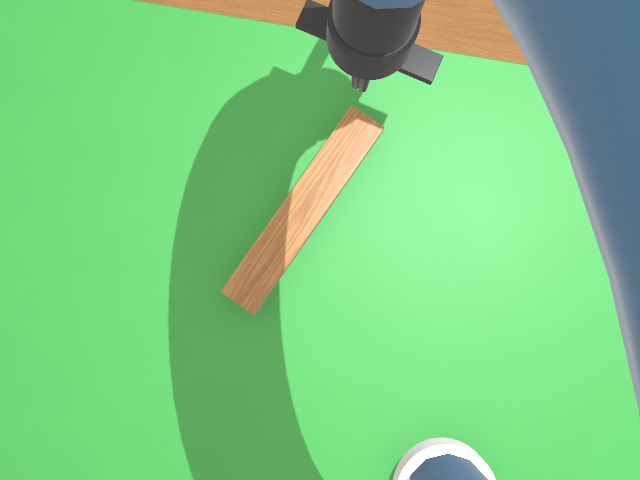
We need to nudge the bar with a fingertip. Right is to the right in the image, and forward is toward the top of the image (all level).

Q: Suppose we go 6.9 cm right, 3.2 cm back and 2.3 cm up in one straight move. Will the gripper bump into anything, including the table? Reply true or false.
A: false
